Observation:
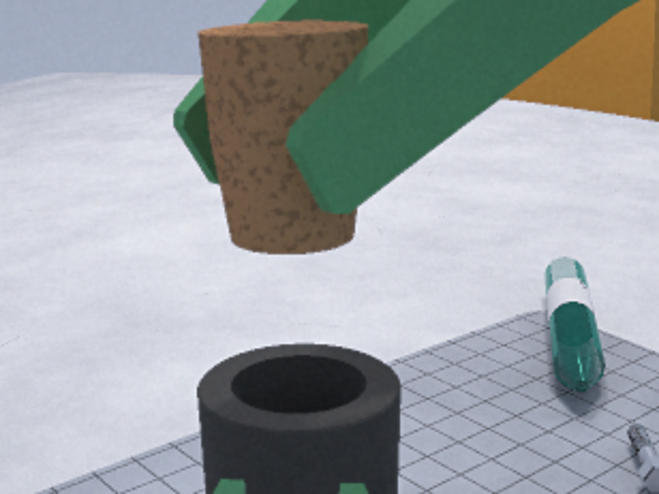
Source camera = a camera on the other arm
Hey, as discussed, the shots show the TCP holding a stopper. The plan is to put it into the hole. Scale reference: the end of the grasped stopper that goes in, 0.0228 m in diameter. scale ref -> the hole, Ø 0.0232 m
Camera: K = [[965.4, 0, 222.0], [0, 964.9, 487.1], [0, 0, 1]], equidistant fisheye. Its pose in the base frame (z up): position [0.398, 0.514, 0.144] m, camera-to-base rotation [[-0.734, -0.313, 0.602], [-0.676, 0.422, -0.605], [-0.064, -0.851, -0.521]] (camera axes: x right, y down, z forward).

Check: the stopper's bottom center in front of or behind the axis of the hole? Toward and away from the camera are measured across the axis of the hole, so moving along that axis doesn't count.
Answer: in front

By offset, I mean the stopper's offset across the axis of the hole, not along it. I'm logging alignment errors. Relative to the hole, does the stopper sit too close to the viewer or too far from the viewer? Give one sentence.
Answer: It sits too close to the viewer.

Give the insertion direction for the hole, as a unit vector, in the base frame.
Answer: [0.00, 0.00, -1.00]

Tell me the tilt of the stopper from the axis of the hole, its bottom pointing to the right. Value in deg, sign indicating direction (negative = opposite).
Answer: 0

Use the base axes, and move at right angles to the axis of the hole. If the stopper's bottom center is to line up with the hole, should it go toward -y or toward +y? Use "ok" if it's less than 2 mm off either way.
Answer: -y

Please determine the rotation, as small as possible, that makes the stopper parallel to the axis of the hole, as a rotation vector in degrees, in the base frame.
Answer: [0, 0, 0]

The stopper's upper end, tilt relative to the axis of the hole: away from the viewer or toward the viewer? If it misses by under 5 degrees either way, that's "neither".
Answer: neither
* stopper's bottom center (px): (292, 235)
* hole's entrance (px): (298, 382)
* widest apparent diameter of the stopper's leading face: 123 px
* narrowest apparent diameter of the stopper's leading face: 36 px
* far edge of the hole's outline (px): (297, 355)
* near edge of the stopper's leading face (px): (293, 254)
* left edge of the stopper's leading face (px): (230, 237)
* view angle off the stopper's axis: 73 degrees
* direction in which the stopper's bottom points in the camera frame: [0.06, 0.85, 0.53]
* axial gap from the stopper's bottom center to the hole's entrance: 28 mm
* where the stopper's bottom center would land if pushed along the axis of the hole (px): (298, 402)
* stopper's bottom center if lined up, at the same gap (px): (292, 222)
